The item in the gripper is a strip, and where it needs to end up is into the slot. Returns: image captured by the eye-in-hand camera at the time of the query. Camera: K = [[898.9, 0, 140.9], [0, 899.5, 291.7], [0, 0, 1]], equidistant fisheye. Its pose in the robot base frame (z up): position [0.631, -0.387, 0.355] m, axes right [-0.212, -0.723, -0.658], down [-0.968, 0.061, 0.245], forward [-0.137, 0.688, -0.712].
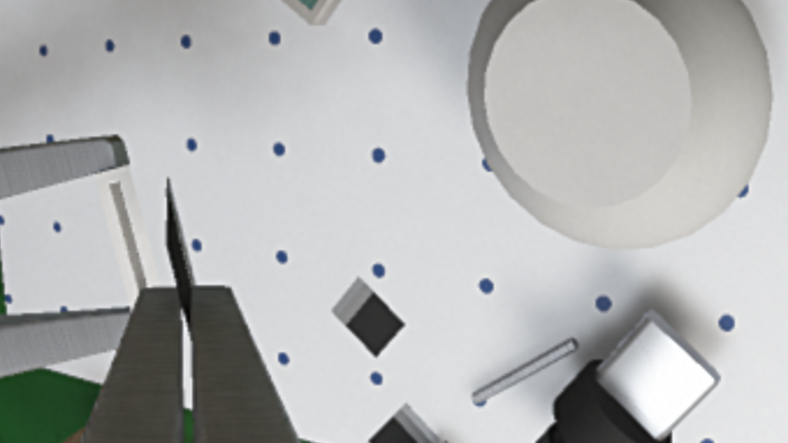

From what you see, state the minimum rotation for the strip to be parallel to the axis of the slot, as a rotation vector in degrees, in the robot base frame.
[8, 13, 12]
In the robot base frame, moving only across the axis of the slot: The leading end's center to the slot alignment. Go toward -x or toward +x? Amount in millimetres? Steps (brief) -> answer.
Move to the right ≈ -9.4 mm, along [-0.21, -0.70, -0.68]
Move toward the bottom of the picture ≈ 2.3 mm, along [-0.98, 0.15, 0.15]
x: -9.4 × -0.21 + 2.3 × -0.98 = -0.3 mm
=> 0.3 mm -x
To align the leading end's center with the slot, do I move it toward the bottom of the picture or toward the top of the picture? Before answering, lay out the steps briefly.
Leading end at (182, 236), slot at (131, 243)
Gap along the axis ≈ 11.0 mm
Pushed straight in, it lands at (178, 232)
Its miss has a component of 11.3 px toward the top of the picture
Scale that way ≈ 5.0 px/mm
Offset = 11.3 / 5.0 = 2.3 mm
=> down
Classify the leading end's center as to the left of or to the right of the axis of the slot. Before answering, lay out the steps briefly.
Leading end at (182, 236), slot at (131, 243)
Gap along the axis ≈ 11.0 mm
Pushed straight in, it lands at (178, 232)
Its miss has a component of 47.1 px to the right
Scale that way ≈ 5.01 px/mm
Offset = 47.1 / 5.01 = 9.4 mm
=> right
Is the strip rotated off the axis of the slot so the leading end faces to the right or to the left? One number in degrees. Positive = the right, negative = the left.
4
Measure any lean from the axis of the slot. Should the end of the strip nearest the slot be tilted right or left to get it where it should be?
left
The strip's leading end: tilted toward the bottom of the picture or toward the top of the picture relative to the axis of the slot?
up
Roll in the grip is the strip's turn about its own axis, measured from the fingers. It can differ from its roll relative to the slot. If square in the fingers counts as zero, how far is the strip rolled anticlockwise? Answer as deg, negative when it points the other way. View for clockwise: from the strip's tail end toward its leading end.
12
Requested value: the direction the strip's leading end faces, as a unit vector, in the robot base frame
[0.30, 0.57, -0.77]
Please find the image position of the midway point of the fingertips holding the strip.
(185, 296)
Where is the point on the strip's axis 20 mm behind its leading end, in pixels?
(184, 282)
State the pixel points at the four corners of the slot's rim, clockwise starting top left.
(110, 183), (119, 181), (152, 303), (143, 305)
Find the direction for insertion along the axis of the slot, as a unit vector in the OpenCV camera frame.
[-0.04, -0.13, 0.99]
